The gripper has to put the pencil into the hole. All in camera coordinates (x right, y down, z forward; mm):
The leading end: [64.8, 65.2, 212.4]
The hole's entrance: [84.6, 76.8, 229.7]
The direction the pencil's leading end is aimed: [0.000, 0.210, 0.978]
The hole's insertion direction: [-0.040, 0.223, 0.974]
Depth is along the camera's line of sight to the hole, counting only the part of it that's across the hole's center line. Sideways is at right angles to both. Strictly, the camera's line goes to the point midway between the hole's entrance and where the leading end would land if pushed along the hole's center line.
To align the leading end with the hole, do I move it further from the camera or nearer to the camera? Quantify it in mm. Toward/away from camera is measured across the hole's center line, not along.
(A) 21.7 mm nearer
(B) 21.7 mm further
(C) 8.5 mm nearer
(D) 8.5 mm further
B
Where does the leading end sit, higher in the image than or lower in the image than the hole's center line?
higher
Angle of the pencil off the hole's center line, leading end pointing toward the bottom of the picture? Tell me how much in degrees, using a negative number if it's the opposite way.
-1.3
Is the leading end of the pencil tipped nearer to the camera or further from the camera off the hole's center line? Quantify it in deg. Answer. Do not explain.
further, 2.0 degrees
